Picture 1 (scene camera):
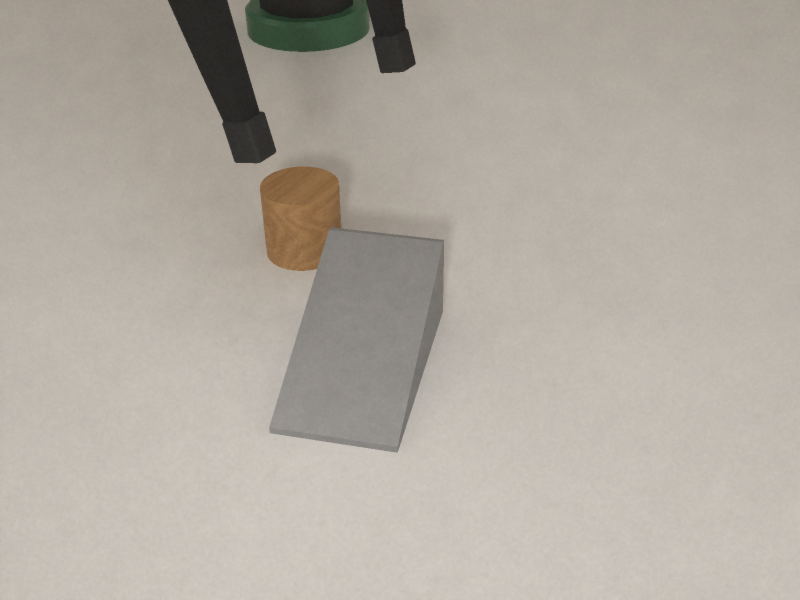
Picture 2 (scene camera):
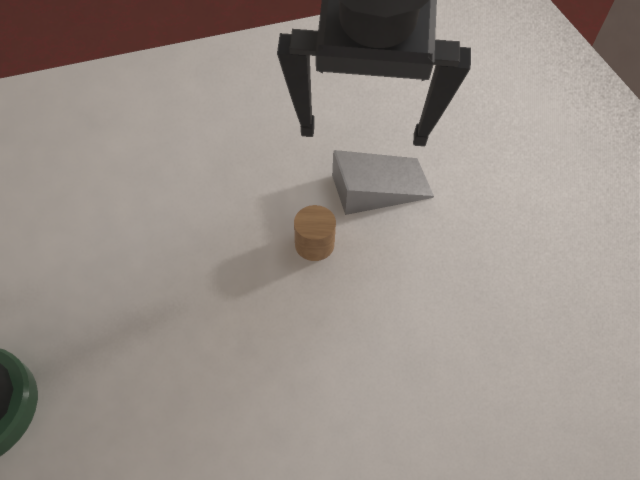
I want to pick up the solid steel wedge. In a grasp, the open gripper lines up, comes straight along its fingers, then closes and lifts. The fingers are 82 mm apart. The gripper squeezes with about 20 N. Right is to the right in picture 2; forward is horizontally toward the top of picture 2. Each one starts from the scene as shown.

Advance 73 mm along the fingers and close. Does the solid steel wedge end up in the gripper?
No

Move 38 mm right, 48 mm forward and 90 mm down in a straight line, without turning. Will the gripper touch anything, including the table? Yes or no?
Yes

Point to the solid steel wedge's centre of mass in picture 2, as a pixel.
(371, 180)
